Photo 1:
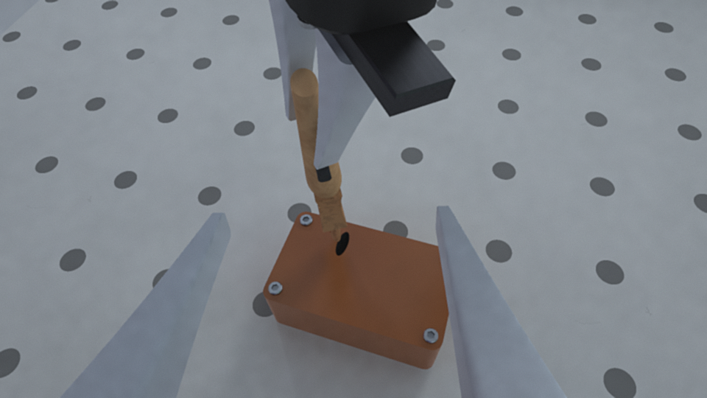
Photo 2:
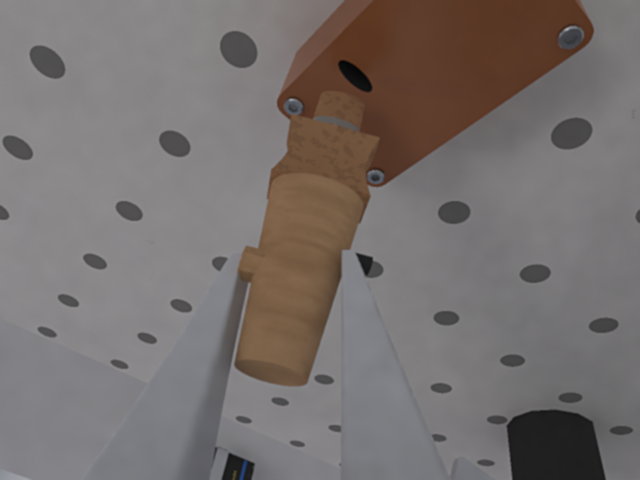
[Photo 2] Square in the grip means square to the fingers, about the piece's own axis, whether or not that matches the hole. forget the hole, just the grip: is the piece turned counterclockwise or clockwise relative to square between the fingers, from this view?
clockwise
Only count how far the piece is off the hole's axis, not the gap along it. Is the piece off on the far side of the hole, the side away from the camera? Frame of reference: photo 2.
Yes
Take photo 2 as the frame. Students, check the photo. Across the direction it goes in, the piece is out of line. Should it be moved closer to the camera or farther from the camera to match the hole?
Closer
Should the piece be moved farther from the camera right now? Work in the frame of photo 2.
No
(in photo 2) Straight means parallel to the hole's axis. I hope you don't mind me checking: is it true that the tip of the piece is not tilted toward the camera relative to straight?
No
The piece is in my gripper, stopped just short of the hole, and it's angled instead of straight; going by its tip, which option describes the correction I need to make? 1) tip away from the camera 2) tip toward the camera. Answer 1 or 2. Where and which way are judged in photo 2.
1
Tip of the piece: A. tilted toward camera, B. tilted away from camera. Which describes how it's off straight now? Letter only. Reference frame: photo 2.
A
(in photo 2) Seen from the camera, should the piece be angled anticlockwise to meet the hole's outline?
No
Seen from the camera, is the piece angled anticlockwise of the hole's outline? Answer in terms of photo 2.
Yes
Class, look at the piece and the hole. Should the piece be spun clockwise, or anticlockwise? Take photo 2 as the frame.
clockwise
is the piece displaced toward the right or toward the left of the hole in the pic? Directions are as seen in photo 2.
toward the left
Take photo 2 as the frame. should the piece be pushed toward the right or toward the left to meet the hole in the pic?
toward the right
